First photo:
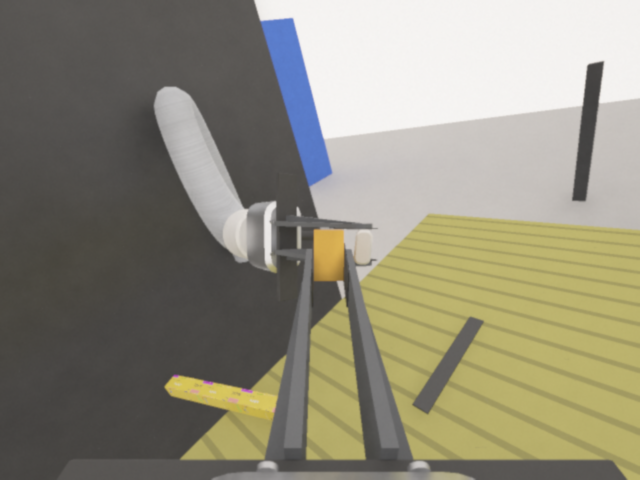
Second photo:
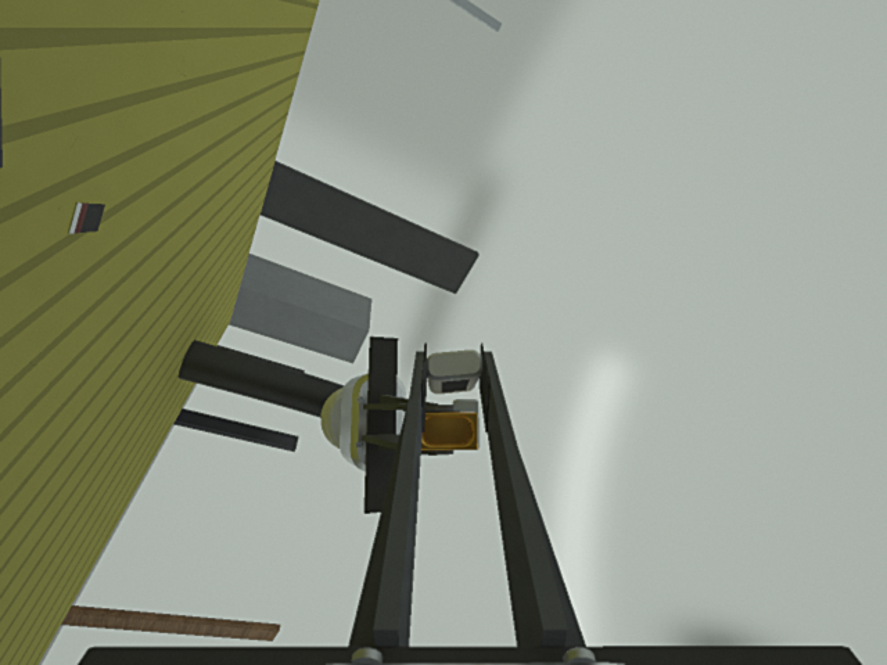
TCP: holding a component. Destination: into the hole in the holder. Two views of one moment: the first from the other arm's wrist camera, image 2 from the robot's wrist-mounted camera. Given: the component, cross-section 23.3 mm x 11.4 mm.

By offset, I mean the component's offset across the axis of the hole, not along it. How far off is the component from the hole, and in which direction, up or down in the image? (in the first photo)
2 mm up
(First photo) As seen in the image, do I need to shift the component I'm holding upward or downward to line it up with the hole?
downward
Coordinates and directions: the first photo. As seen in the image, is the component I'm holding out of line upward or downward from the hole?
upward
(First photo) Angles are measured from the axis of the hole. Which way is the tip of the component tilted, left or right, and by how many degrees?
Left, 7 degrees
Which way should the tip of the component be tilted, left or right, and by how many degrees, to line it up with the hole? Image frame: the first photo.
Right, 7 degrees
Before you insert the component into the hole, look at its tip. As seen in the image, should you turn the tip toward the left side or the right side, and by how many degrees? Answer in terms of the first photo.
The right side, 7 degrees
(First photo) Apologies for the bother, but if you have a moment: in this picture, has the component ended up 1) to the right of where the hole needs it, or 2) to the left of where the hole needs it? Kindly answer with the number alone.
1
